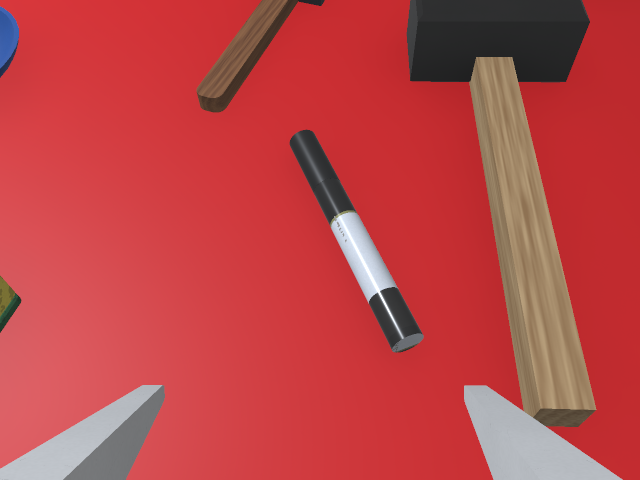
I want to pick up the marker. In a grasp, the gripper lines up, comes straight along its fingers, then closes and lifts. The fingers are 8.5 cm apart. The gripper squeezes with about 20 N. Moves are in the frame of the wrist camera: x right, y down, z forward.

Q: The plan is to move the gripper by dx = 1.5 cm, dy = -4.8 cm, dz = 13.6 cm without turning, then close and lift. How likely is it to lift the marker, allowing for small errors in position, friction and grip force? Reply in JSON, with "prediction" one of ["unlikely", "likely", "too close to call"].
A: {"prediction": "too close to call"}

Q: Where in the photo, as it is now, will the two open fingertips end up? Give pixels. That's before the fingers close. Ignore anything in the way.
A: (263, 231) and (428, 230)

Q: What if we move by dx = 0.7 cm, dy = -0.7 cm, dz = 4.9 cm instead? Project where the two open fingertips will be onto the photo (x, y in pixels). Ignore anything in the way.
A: (219, 337) and (450, 336)

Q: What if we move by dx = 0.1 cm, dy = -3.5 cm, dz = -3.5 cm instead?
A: (126, 276) and (505, 275)

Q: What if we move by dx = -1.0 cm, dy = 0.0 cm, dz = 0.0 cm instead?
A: (129, 391) and (428, 391)

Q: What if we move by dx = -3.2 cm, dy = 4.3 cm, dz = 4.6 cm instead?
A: (112, 475) and (344, 476)

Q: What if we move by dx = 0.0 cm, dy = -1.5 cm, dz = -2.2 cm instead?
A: (140, 353) and (486, 353)

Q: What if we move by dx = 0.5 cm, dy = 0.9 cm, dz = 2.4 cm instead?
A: (199, 400) and (460, 401)
